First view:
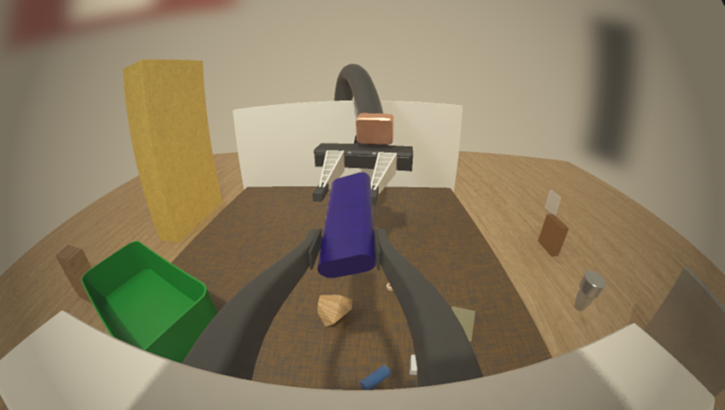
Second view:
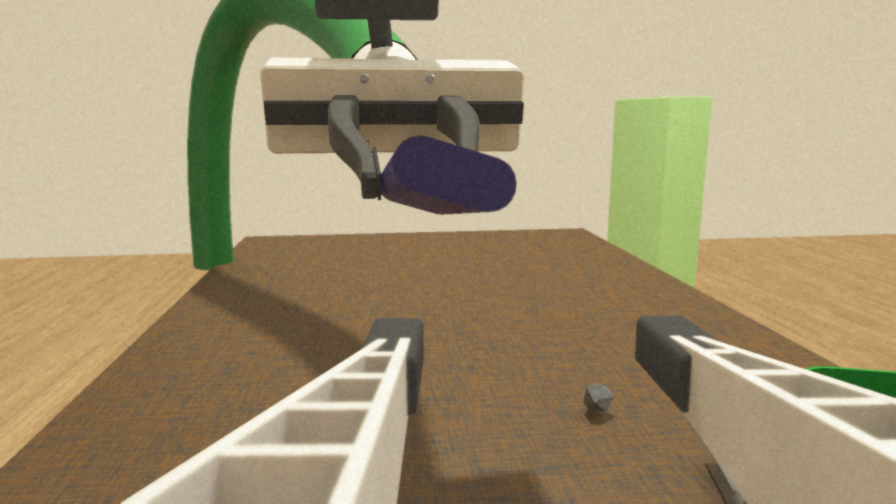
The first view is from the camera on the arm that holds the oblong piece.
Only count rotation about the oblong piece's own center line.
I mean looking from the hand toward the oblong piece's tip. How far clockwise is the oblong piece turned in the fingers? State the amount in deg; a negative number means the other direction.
-17
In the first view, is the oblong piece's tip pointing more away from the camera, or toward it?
away
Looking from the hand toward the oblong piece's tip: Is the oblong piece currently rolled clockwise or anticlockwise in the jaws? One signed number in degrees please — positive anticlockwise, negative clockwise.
+17
